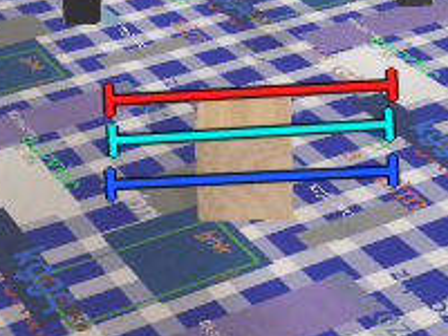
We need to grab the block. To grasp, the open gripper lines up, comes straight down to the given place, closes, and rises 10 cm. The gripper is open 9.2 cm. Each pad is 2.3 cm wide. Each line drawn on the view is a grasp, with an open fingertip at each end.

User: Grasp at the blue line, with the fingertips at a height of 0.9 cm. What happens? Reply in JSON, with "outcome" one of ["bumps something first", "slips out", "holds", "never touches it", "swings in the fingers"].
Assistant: {"outcome": "holds"}
